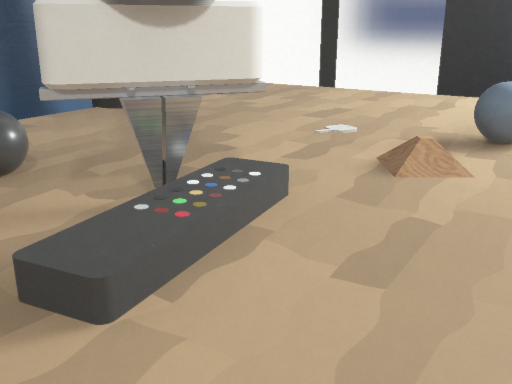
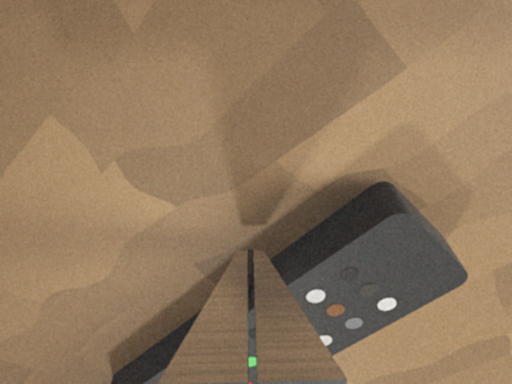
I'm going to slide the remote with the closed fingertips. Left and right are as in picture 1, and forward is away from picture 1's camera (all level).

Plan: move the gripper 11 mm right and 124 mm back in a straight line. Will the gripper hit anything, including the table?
Yes
